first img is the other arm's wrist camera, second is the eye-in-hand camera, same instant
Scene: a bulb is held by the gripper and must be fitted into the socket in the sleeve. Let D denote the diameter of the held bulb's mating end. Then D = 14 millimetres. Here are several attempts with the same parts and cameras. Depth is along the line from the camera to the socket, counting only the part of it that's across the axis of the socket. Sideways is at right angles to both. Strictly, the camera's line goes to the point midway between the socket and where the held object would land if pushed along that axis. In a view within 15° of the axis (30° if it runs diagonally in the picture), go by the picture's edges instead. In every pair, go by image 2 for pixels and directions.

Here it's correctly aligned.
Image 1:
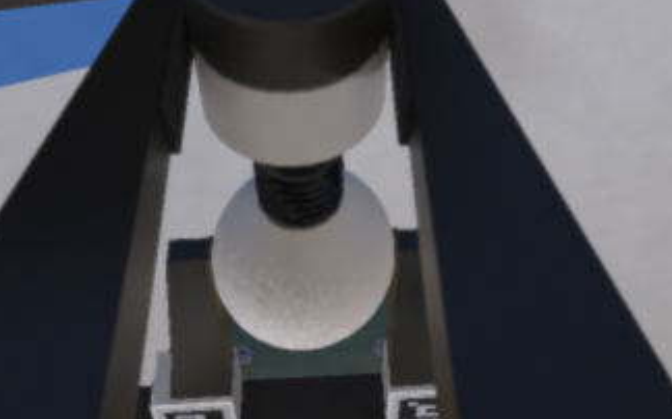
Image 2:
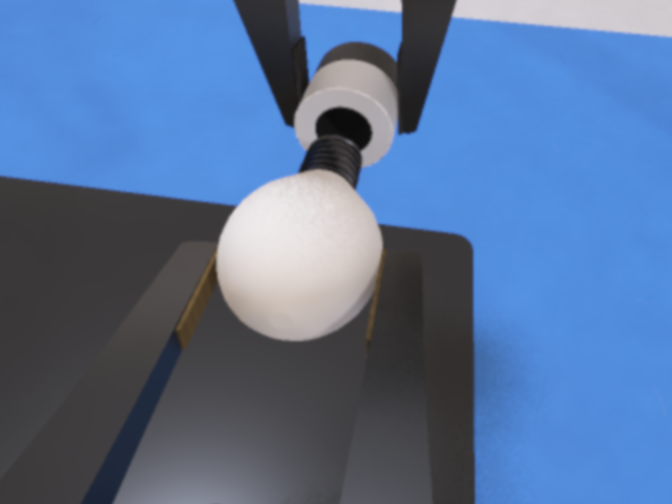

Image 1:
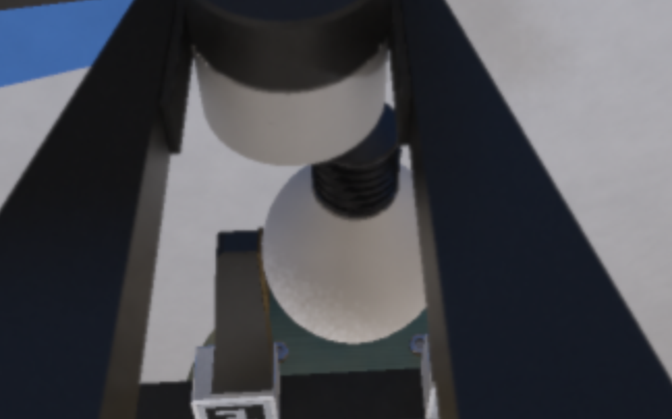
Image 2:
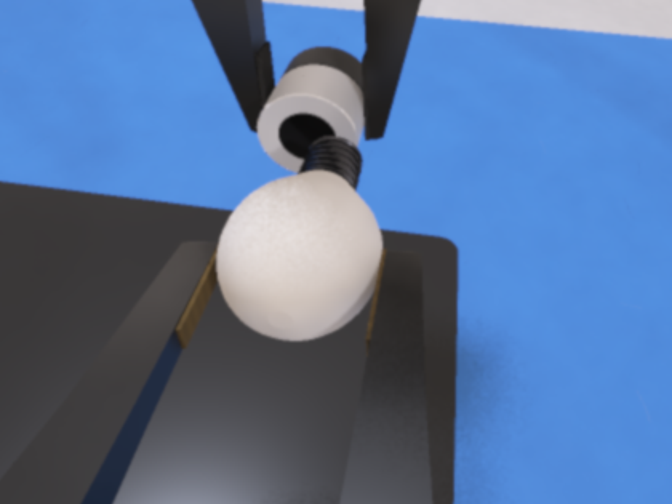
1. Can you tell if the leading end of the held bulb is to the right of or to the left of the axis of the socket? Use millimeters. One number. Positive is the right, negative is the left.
8.1
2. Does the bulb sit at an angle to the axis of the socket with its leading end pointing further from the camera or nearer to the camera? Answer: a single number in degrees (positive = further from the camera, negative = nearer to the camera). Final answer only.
1
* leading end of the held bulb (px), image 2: (335, 158)
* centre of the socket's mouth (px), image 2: (307, 137)

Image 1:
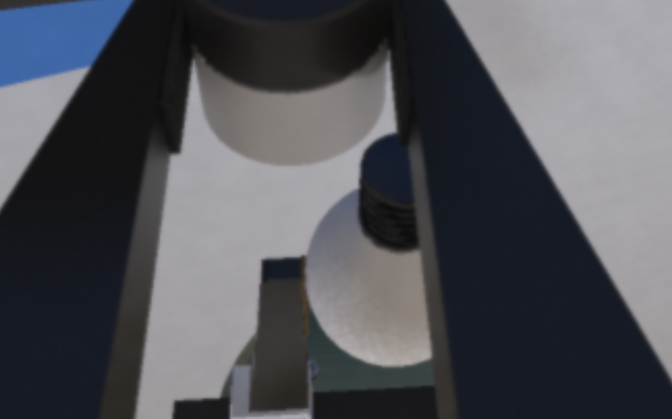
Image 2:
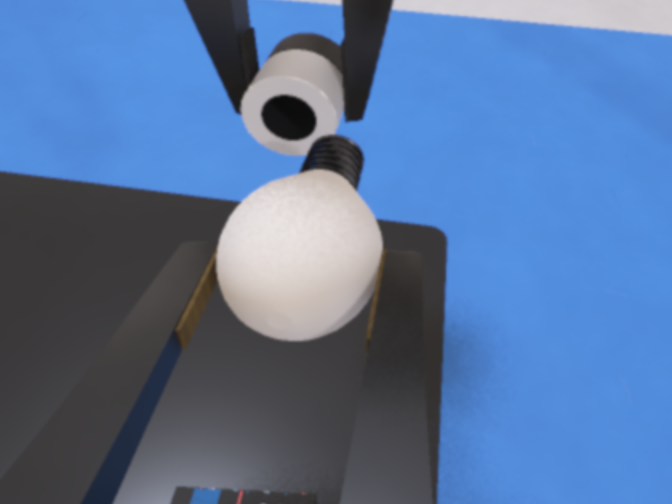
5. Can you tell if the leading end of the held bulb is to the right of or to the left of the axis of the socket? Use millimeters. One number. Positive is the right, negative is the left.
14.6
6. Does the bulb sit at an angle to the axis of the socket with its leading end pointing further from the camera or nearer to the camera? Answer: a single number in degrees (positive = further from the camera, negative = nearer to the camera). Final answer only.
-1
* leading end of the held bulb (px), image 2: (337, 156)
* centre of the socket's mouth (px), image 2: (289, 118)

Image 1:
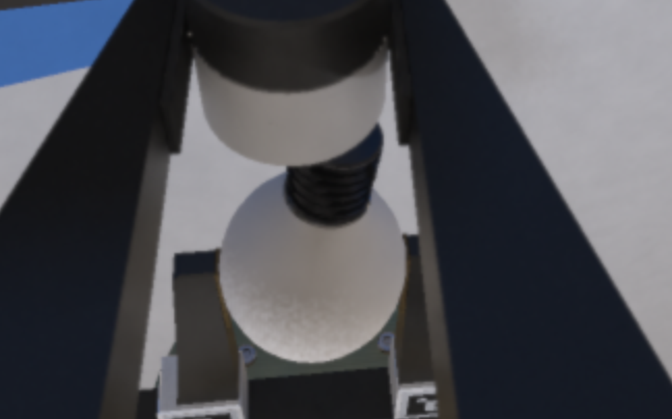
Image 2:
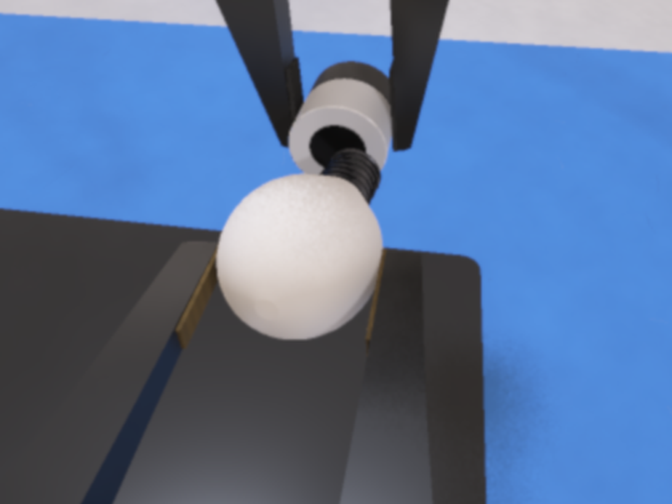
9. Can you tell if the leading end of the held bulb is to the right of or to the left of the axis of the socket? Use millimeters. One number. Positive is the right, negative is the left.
6.0
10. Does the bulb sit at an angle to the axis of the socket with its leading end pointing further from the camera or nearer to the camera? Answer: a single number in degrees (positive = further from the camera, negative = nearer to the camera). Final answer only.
3
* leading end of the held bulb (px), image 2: (355, 172)
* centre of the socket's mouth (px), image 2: (337, 149)
